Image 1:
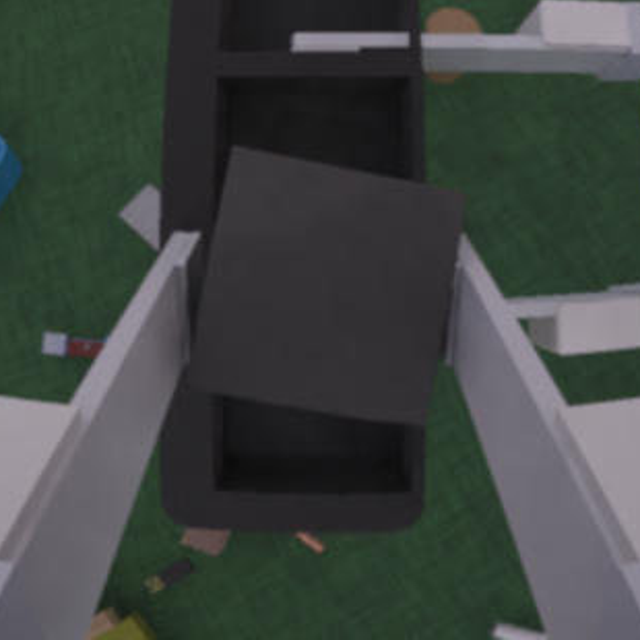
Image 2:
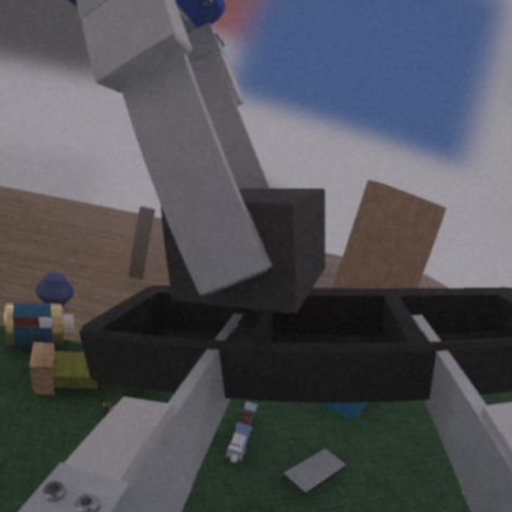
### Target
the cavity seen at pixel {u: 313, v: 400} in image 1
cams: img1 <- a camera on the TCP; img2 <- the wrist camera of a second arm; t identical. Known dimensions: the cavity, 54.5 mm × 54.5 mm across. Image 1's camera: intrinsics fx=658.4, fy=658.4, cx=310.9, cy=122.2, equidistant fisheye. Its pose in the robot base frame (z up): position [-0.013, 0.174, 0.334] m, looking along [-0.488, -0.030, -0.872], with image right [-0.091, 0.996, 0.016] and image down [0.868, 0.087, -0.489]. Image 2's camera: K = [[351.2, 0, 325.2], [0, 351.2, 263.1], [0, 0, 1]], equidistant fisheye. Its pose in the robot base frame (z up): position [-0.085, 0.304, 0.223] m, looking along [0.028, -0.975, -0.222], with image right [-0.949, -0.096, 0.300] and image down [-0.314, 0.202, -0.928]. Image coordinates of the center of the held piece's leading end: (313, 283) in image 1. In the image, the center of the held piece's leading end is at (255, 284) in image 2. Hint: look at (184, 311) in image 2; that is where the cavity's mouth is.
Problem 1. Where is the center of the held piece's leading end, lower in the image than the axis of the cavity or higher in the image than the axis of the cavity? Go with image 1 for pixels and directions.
higher
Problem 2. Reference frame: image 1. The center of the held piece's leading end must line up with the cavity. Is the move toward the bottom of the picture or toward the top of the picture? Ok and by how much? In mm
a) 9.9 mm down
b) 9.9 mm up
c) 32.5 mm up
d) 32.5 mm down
d
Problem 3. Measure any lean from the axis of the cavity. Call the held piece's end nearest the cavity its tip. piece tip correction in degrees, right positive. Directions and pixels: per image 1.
6
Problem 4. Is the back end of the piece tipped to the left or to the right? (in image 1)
right
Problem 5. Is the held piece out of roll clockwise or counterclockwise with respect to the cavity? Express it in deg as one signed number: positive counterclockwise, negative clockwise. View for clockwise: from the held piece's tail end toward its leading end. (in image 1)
-11
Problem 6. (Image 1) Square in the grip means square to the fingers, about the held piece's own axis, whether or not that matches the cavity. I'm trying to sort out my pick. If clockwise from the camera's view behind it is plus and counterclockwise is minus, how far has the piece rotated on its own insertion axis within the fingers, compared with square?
11°
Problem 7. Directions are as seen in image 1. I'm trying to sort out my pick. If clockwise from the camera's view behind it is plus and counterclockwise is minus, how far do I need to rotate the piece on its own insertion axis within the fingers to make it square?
-11°
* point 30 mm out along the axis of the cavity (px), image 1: (311, 428)
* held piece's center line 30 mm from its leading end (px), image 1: (327, 289)
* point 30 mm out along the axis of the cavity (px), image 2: (178, 242)
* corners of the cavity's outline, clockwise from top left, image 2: (99, 330), (157, 292), (257, 294), (226, 340)
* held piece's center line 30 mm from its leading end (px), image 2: (250, 209)
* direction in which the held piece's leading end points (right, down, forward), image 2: [0.00, 0.95, 0.30]
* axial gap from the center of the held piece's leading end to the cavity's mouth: 12.9 mm
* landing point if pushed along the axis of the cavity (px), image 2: (256, 314)
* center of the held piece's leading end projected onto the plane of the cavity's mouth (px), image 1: (314, 281)
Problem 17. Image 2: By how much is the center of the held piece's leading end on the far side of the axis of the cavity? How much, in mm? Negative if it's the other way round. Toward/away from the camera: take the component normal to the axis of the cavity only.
-10.5
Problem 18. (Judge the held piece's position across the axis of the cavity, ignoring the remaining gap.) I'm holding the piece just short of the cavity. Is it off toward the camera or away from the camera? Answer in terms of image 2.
It's off toward the camera.
